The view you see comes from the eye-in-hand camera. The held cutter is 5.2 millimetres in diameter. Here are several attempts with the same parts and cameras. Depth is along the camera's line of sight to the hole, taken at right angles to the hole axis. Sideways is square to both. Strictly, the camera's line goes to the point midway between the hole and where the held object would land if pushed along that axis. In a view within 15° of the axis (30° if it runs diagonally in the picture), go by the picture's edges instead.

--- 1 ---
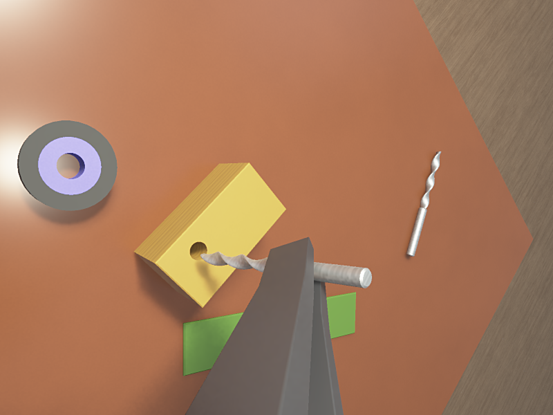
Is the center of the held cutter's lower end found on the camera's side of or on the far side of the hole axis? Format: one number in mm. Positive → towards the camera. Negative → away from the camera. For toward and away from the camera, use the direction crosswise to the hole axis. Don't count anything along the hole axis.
-1
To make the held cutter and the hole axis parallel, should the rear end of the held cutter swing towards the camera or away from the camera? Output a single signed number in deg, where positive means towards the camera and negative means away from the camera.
9.3
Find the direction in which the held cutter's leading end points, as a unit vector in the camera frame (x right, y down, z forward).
[-0.71, 0.00, 0.70]

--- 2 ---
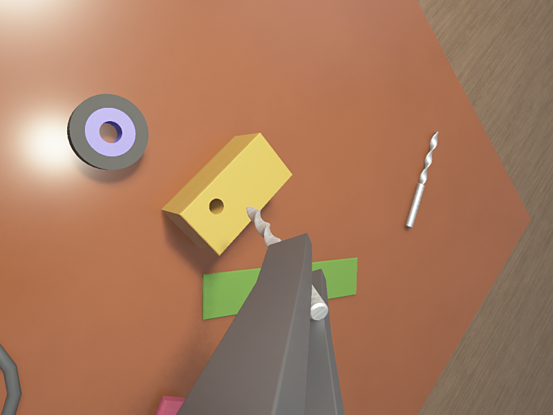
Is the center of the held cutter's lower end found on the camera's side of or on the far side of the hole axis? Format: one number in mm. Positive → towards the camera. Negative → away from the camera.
-2
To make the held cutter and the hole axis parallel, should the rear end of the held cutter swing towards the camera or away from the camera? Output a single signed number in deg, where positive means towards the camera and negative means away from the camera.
-10.1
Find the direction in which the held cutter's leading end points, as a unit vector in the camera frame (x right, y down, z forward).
[-0.29, -0.37, 0.88]

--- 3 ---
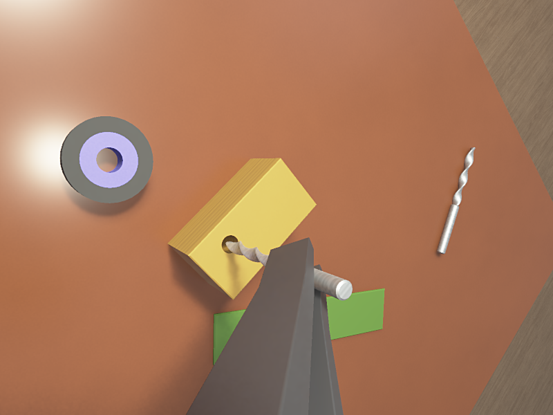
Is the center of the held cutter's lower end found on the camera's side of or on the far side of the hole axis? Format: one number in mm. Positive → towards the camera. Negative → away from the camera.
0
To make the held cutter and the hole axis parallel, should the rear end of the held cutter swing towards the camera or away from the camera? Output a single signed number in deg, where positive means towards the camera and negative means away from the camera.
0.0
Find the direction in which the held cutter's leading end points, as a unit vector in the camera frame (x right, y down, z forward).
[-0.50, -0.10, 0.86]

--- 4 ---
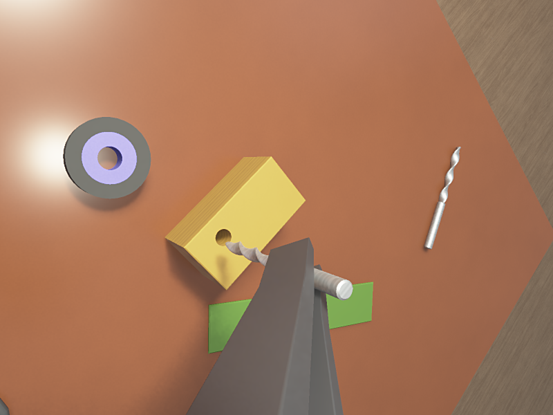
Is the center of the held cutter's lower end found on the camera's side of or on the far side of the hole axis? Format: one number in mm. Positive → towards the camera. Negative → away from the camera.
2
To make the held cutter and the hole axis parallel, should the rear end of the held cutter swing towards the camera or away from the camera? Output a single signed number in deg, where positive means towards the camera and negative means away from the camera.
0.0
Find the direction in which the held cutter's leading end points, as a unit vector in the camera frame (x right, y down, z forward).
[-0.50, -0.09, 0.86]

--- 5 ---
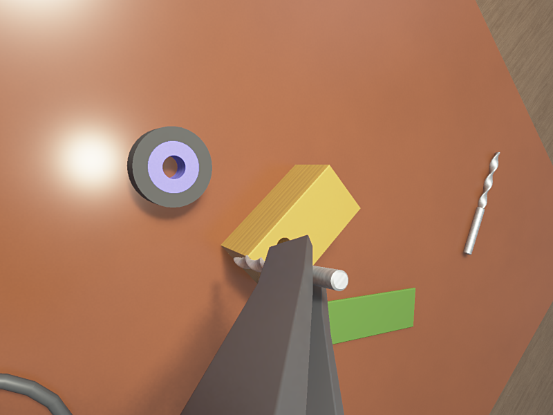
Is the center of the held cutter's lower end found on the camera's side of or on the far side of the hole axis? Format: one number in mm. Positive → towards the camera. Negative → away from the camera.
17
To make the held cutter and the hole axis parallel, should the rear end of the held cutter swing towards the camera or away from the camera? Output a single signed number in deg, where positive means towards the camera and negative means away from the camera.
-6.4
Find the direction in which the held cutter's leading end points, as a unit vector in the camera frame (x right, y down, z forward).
[-0.44, 0.03, 0.90]
